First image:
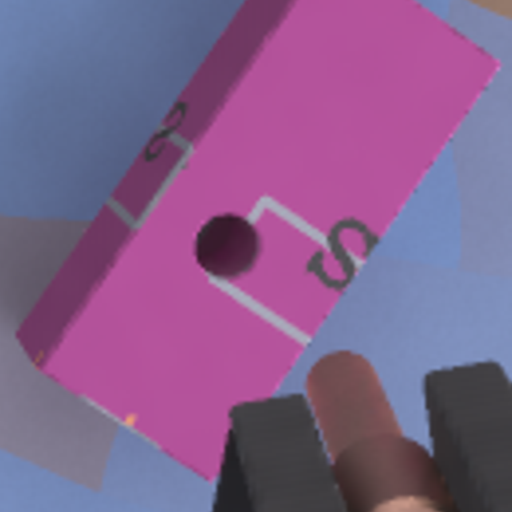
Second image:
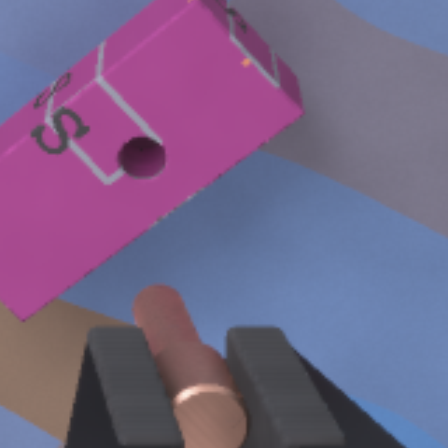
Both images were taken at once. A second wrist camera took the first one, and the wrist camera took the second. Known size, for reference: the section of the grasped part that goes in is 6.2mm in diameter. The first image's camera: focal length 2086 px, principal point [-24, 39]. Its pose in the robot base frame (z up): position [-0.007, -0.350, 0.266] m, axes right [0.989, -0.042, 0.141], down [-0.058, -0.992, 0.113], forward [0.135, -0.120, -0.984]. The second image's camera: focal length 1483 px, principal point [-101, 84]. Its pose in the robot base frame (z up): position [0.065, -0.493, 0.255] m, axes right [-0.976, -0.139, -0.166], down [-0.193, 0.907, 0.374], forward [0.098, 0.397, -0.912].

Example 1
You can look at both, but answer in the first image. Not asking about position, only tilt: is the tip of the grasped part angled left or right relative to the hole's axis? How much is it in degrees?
8° right
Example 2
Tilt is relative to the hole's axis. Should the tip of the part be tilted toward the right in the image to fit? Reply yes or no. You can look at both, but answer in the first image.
no
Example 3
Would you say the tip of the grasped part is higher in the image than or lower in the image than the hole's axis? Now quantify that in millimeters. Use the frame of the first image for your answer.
2.1 mm lower
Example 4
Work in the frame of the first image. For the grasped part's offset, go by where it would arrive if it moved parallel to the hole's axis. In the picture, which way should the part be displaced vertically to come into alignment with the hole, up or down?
Up
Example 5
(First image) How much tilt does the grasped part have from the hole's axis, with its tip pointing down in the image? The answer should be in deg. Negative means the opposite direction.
-9
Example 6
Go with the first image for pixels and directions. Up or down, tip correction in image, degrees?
Down 9°
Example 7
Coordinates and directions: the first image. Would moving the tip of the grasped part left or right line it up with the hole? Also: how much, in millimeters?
2.0 mm right
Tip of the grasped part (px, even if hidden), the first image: [340, 380]
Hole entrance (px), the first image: [227, 246]
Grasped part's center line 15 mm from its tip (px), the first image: [372, 460]
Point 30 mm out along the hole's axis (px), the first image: [310, 314]
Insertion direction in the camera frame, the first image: [-0.14, -0.11, 0.98]
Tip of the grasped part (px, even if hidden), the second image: [156, 305]
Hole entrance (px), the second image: [142, 159]
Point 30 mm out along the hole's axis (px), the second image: [138, 256]
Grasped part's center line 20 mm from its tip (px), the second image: [188, 381]
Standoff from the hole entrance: 45.1 mm
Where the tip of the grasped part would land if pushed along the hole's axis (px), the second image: [159, 150]
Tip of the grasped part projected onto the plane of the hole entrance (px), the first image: [209, 265]
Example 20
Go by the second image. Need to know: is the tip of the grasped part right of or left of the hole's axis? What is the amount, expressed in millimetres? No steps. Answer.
2.4 mm right
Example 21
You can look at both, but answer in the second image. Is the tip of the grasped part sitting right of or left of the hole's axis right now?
Right
